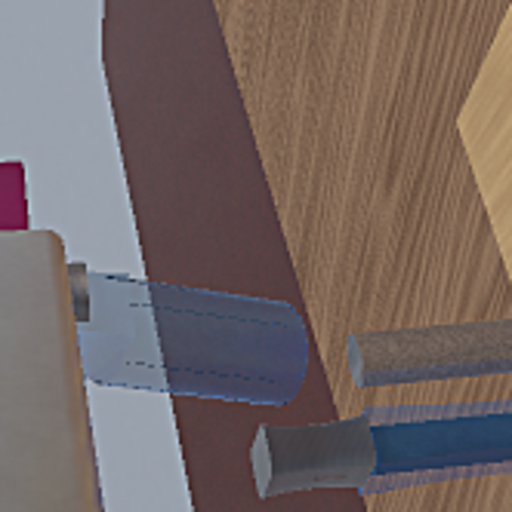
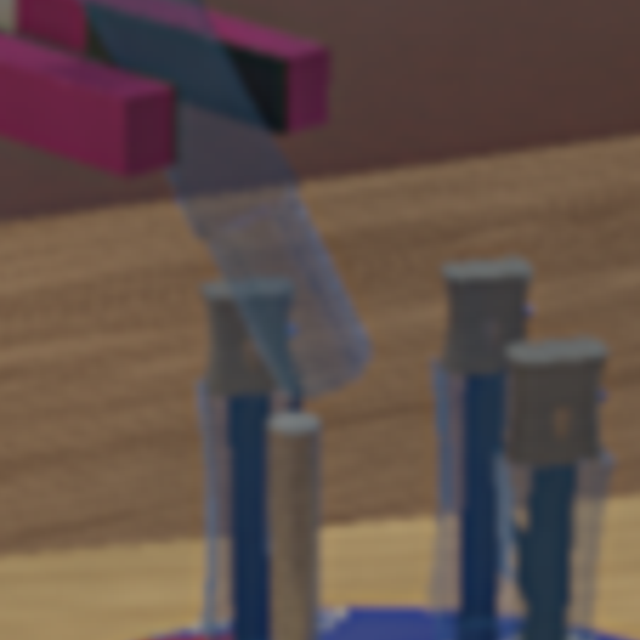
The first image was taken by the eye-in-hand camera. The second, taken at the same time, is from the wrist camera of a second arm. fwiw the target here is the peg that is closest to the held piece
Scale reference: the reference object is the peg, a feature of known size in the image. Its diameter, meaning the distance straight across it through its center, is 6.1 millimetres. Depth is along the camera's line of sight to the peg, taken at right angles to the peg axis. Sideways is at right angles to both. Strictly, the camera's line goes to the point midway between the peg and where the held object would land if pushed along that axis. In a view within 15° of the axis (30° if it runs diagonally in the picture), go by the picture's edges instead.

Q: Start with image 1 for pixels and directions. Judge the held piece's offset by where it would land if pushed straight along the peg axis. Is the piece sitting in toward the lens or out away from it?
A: out

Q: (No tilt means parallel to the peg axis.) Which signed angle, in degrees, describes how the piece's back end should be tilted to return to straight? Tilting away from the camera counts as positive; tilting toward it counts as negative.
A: +22°

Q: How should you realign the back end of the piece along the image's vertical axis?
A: Tilt it down

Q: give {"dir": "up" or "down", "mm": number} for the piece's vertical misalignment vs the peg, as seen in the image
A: {"dir": "up", "mm": 2}

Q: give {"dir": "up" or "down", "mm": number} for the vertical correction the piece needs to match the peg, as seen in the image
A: {"dir": "down", "mm": 2}
